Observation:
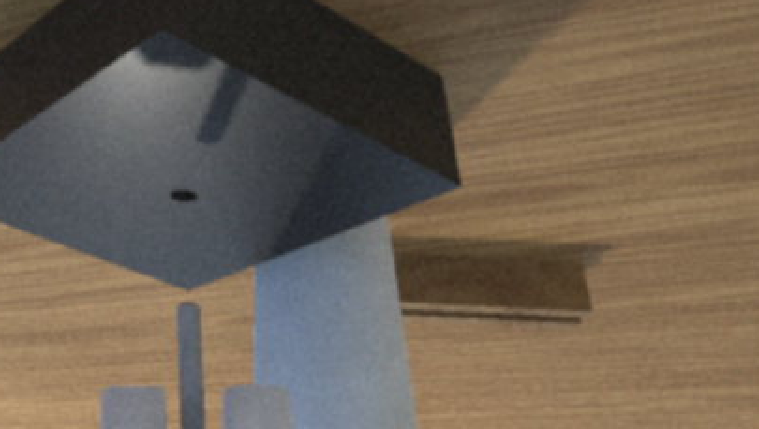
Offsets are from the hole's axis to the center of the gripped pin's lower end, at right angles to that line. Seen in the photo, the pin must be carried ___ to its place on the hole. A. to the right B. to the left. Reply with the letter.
B
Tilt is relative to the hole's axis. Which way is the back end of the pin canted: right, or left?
It's canted right.
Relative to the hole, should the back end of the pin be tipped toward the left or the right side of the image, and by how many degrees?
Toward the left side, 4 degrees
